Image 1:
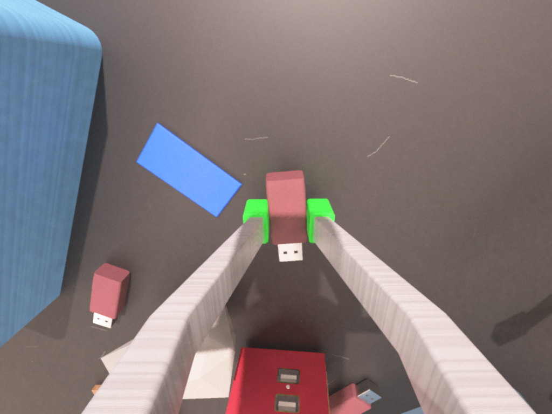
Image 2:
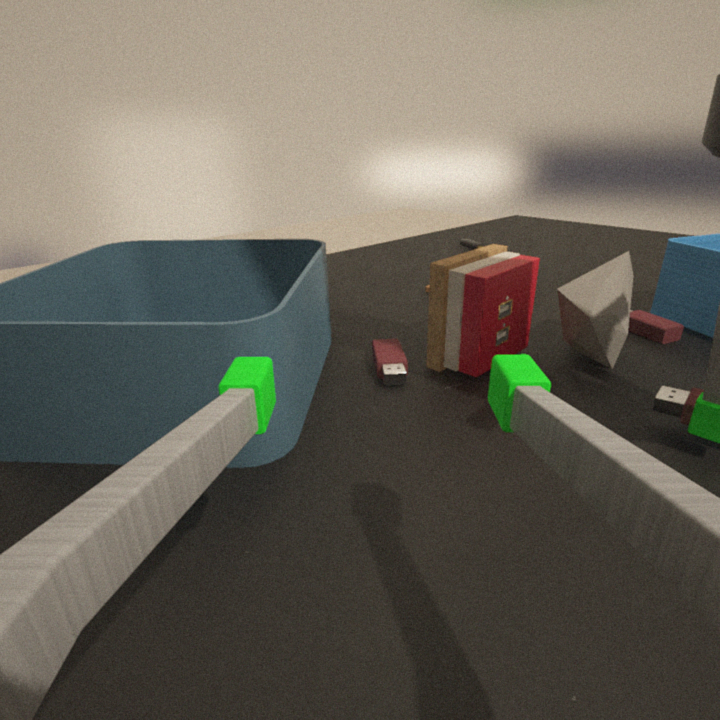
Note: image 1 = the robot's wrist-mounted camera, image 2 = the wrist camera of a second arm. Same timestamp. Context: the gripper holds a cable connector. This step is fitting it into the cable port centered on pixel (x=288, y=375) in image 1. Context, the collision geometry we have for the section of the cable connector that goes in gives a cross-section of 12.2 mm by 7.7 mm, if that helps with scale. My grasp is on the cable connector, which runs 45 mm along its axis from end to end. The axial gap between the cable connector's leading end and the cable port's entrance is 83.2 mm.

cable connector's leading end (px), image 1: [290, 256]
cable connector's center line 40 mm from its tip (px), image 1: [285, 186]
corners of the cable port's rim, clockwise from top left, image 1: [279, 369], [298, 370], [298, 383], [278, 381]
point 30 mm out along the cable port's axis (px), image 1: [288, 342]
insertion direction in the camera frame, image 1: [0.01, 0.91, 0.42]
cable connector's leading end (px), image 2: [657, 398]
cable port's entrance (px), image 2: [502, 336]
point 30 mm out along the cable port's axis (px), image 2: [552, 350]
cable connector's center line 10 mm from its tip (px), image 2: [681, 403]
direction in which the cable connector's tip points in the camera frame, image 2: [-0.75, -0.23, 0.62]
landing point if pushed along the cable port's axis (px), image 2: [500, 349]
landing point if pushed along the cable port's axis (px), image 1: [289, 362]

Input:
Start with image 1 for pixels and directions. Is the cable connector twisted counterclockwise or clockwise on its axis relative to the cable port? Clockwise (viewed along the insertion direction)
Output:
counterclockwise

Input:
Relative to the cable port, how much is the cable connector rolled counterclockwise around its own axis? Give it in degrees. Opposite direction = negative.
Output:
+5

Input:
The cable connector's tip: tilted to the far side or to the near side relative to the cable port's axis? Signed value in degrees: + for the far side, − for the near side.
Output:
+3

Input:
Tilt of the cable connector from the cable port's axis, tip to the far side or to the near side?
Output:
far side

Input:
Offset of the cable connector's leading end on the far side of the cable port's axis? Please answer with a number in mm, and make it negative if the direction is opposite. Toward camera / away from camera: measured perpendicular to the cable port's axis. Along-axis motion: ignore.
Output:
+9

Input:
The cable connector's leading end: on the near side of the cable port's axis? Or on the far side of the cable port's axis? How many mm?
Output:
far side, 9 mm

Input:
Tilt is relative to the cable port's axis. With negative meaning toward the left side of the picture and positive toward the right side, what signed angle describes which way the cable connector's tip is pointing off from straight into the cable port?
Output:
+4°

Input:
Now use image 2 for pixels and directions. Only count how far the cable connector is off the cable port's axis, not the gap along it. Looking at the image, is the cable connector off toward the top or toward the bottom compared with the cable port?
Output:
It's off toward the bottom of the image.
